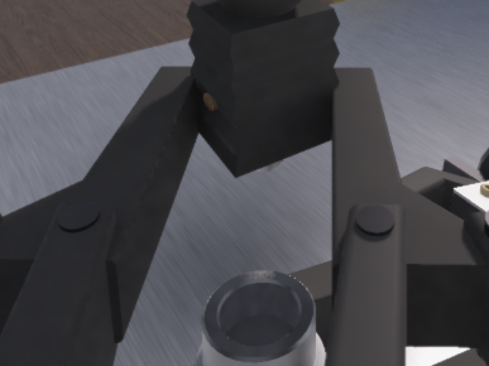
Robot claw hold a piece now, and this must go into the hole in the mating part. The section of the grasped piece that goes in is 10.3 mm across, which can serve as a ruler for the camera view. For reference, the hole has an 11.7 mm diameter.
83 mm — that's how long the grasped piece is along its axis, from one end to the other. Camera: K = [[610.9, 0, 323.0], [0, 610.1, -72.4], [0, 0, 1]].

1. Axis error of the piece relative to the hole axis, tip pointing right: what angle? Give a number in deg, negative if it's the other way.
1
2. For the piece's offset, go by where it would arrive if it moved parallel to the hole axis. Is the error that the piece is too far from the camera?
Yes
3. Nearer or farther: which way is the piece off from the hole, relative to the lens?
Farther
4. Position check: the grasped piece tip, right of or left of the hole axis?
Right
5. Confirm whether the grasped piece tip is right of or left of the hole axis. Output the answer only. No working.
Right
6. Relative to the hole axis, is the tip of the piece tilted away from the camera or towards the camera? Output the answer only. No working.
Away
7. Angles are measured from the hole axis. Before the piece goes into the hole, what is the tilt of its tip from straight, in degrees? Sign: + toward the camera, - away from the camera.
-4°
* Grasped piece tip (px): [265, 160]
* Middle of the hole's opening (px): [259, 310]
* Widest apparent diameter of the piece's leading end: 35 px
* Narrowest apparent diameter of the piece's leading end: 21 px
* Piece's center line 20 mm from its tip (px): [263, 63]
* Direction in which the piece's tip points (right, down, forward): [0.00, 0.97, 0.26]
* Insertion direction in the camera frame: [0.00, 0.98, 0.18]
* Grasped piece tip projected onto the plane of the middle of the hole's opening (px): [266, 202]
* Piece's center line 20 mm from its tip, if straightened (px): [264, 59]
